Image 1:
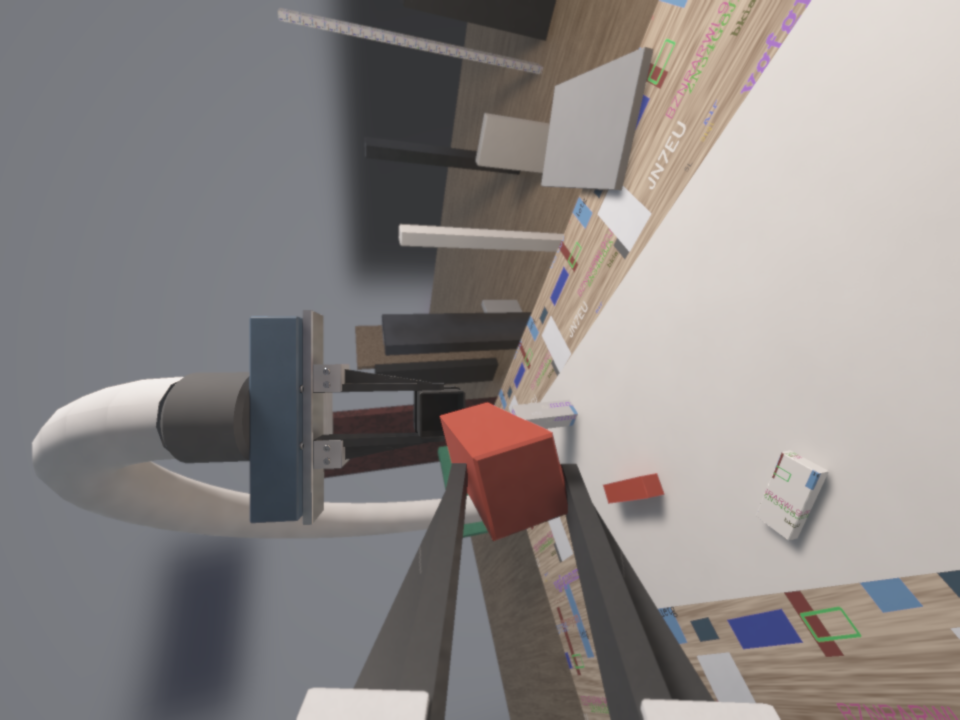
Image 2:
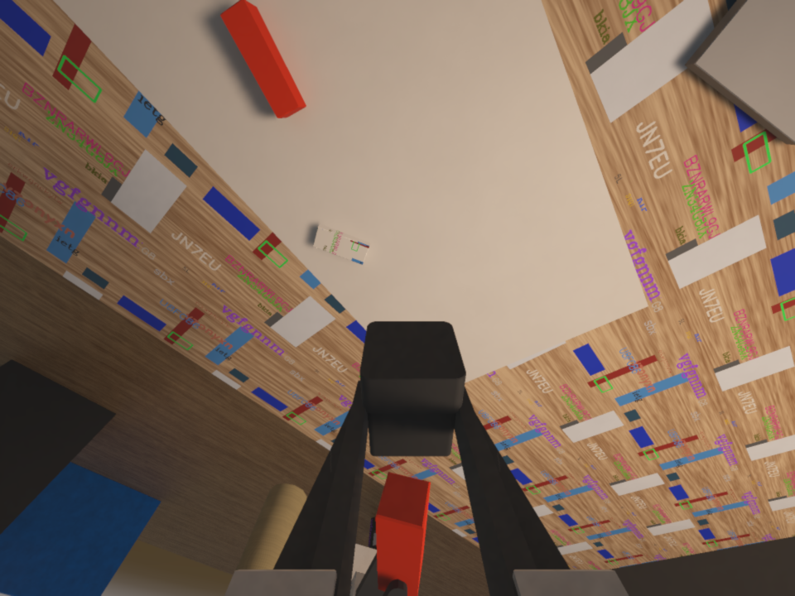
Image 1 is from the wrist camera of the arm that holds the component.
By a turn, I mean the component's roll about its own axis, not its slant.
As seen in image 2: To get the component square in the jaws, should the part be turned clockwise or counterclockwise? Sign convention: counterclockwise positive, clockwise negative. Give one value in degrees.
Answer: +14

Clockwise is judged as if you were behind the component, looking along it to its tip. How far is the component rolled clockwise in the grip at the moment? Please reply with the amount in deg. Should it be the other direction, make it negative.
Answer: -14

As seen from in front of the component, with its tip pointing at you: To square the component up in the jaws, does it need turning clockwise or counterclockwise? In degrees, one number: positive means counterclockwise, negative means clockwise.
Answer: +14

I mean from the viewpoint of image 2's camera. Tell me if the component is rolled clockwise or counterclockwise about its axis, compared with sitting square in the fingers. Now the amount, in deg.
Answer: 14 deg clockwise
